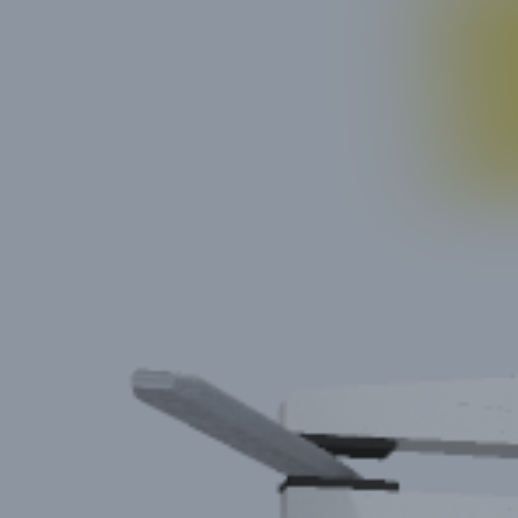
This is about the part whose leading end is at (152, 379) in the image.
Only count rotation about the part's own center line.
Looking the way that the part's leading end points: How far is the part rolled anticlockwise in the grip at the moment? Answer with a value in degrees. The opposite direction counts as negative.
10
